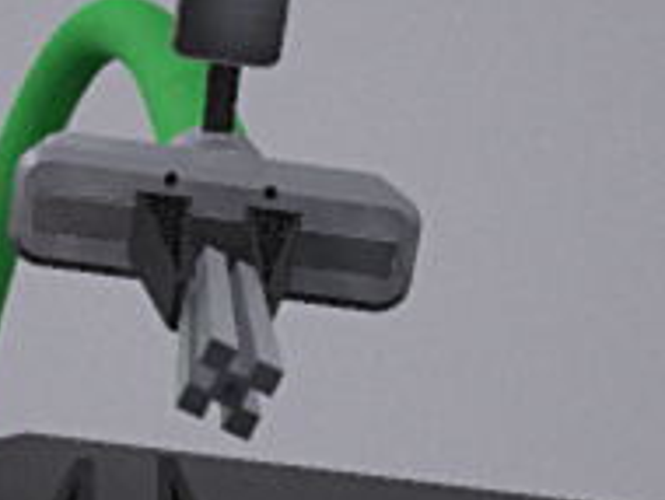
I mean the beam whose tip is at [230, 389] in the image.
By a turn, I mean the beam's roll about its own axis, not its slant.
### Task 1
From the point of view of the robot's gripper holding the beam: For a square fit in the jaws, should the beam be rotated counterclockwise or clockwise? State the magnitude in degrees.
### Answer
18.5° clockwise

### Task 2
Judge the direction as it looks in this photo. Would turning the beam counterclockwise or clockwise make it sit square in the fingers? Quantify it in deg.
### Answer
18.5° counterclockwise

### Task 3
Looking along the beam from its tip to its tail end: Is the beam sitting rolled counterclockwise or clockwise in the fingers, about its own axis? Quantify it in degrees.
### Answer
18.5° clockwise
